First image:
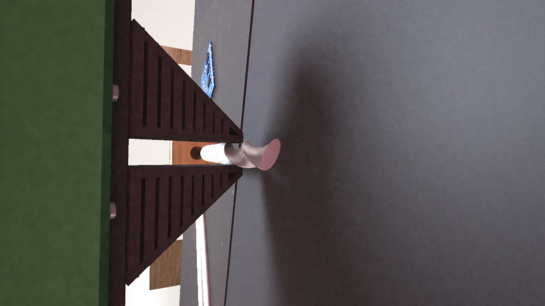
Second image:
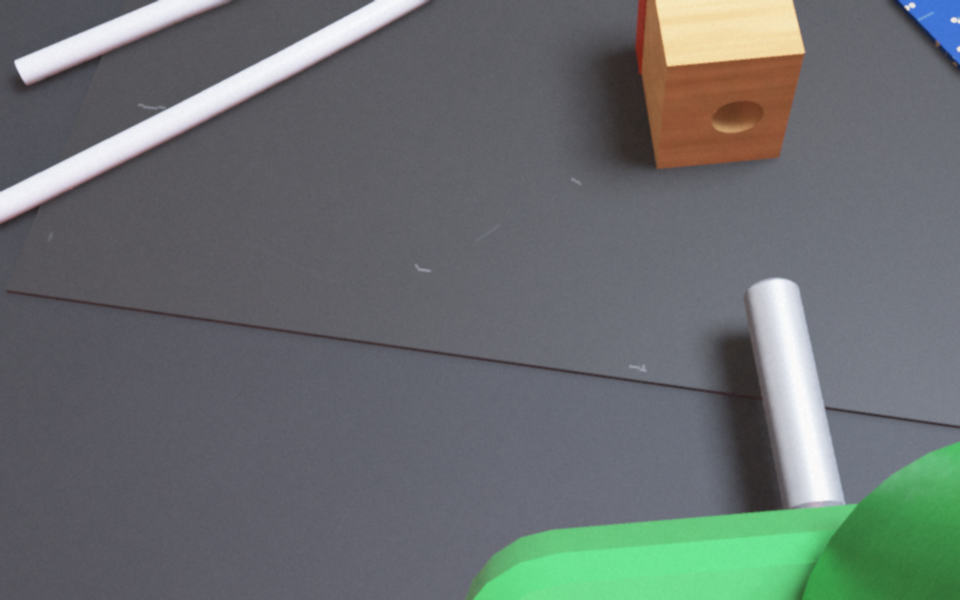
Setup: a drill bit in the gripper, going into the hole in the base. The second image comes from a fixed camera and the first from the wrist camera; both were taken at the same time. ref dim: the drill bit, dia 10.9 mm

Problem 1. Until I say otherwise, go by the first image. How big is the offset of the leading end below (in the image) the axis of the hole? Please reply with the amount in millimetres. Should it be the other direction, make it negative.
0.1
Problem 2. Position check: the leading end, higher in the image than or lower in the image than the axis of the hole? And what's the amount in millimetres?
0.1 mm lower
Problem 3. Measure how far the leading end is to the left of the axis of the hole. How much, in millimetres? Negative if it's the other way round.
-1.8
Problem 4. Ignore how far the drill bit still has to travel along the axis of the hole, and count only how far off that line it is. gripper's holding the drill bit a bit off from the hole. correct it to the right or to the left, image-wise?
to the left
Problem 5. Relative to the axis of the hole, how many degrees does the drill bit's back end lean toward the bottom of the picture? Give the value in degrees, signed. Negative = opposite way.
0
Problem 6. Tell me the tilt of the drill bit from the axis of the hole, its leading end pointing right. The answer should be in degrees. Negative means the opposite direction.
0
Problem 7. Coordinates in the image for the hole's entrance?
(197, 153)
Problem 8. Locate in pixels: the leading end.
(208, 153)
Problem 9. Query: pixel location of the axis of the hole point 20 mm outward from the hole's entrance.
(201, 153)
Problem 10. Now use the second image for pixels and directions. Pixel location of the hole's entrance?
(737, 116)
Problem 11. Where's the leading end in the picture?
(770, 288)
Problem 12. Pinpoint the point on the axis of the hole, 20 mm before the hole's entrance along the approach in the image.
(753, 194)
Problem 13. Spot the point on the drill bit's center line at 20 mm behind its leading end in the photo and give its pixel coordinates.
(788, 379)
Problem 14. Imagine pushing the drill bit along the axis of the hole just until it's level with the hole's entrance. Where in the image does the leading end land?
(736, 121)
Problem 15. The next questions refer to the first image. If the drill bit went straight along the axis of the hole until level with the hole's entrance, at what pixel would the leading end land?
(199, 153)
